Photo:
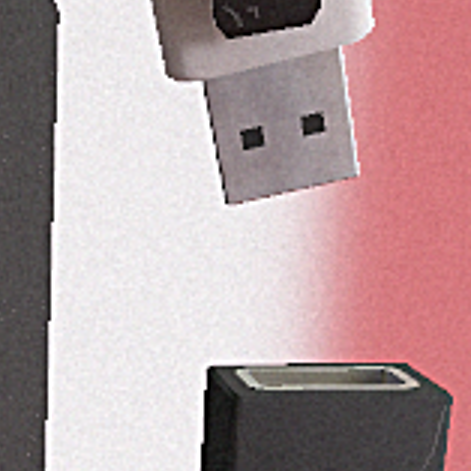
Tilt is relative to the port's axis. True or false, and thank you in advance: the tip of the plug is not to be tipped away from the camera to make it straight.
True

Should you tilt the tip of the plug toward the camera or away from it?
toward

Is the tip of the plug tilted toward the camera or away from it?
away

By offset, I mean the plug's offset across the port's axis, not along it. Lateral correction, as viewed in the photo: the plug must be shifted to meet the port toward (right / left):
Right

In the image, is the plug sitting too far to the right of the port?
No

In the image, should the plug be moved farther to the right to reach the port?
Yes

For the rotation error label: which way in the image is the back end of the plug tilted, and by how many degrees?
Left, 13°

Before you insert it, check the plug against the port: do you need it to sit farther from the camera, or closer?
Closer

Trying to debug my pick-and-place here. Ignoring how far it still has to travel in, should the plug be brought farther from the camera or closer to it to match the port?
Closer

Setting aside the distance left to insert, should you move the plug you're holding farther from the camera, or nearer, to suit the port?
Nearer

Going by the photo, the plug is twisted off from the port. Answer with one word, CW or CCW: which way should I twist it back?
CCW

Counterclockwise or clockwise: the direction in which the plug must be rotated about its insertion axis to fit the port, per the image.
counterclockwise
